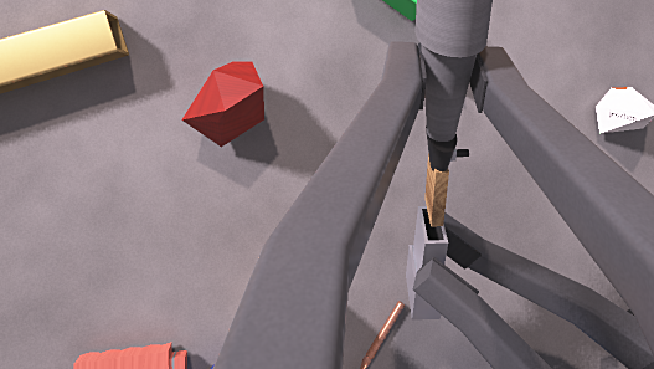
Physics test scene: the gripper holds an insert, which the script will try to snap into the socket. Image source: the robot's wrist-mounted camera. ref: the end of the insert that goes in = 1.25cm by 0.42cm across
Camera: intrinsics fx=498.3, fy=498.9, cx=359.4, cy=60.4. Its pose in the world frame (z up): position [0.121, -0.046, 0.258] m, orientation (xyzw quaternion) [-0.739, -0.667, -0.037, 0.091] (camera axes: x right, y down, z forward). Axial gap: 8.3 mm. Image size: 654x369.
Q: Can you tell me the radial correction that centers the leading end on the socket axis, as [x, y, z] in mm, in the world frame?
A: [-1.1, 1.1, -1.5]

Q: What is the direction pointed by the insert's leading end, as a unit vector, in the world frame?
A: [0.82, 0.03, -0.58]

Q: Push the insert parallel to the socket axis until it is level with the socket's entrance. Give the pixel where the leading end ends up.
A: [431, 228]

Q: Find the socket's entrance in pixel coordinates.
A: [432, 223]

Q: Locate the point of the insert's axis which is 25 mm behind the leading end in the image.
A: [438, 158]

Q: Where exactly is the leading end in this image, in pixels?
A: [433, 212]

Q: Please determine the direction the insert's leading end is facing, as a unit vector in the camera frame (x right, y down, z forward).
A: [0.01, 0.86, 0.52]

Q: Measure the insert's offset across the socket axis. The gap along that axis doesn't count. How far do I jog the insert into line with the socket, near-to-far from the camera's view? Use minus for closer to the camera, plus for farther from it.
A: +2.2 mm

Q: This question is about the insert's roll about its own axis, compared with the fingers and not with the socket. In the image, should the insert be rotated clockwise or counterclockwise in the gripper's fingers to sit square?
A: clockwise

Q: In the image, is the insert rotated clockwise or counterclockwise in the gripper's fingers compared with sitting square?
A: counterclockwise

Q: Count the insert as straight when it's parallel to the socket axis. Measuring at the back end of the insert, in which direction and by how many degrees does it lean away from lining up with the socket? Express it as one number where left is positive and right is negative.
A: +2°

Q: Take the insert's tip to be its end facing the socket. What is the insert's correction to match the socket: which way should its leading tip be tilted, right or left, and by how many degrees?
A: Left, 2 degrees
